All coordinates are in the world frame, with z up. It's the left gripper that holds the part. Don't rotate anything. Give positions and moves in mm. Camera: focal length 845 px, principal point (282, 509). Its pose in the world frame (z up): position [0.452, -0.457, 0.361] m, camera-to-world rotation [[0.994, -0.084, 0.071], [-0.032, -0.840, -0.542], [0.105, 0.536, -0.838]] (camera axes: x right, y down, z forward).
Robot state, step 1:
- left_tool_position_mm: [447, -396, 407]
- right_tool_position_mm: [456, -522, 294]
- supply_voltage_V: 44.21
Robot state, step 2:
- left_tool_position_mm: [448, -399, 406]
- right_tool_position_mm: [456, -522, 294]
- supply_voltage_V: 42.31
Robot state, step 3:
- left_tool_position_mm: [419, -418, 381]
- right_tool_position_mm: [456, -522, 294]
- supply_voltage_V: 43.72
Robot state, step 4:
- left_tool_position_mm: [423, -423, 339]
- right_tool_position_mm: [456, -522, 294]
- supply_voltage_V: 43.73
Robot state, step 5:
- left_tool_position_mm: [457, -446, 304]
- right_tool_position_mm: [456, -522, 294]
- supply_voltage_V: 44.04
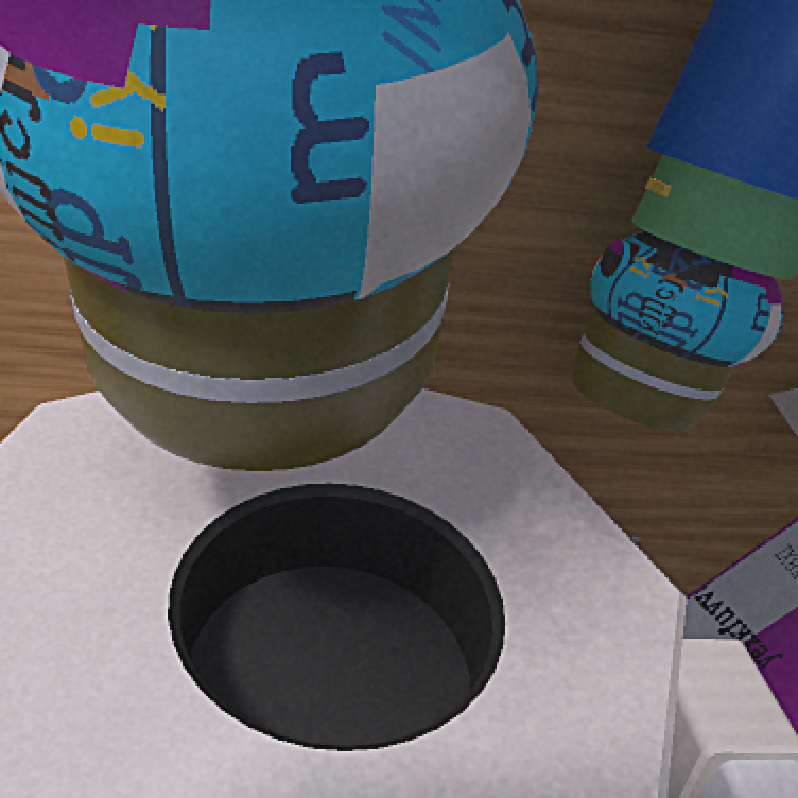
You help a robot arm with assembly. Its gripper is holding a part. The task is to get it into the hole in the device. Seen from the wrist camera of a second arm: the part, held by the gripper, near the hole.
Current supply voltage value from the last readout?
44.04 V
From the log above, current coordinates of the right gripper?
[456, -522, 294]
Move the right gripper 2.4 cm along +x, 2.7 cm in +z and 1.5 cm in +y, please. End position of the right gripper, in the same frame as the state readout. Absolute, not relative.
[480, -507, 321]
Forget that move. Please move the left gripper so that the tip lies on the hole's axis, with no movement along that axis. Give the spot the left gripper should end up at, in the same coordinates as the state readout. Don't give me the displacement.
[463, -448, 314]
